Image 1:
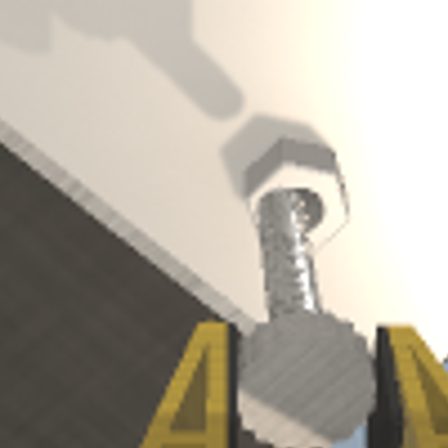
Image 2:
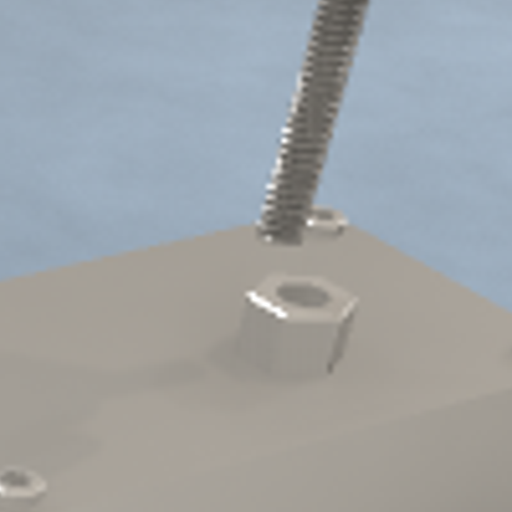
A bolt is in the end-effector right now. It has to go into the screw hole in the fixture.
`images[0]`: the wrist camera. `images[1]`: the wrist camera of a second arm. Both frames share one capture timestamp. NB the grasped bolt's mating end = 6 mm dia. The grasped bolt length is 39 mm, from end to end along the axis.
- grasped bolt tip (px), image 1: [280, 206]
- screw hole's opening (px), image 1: [298, 210]
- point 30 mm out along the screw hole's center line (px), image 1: [311, 338]
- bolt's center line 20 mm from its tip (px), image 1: [292, 294]
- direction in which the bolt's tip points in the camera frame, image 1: [0.00, -0.44, 0.90]
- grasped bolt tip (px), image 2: [279, 237]
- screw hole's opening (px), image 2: [303, 295]
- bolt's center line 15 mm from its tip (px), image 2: [312, 114]
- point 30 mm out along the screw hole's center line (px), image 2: [369, 50]
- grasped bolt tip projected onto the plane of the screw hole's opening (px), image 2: [263, 297]
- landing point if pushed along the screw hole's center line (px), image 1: [277, 178]
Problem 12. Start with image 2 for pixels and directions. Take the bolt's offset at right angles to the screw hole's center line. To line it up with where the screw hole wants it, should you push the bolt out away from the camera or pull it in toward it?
Push out
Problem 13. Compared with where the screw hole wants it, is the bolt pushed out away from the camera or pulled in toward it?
Pulled in
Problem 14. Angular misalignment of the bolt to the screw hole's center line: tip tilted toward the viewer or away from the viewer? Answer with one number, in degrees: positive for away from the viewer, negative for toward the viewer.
-2
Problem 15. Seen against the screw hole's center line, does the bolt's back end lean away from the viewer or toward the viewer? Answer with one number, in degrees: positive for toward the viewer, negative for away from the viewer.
-2
